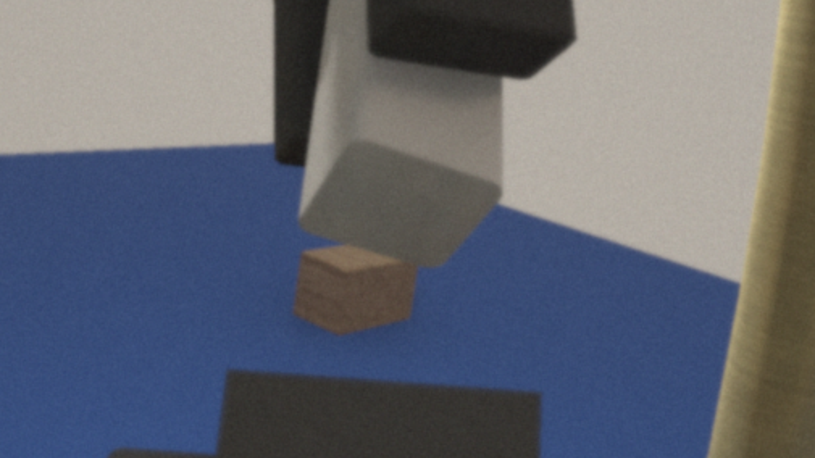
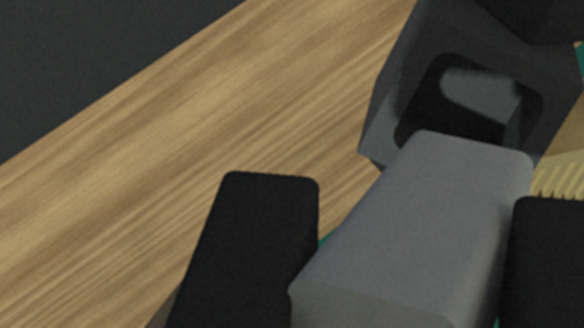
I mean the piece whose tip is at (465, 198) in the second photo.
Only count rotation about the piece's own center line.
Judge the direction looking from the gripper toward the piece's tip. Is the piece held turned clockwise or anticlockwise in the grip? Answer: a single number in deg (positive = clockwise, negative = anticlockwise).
1

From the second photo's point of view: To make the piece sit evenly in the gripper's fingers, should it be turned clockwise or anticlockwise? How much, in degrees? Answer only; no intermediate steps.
anticlockwise, 1°
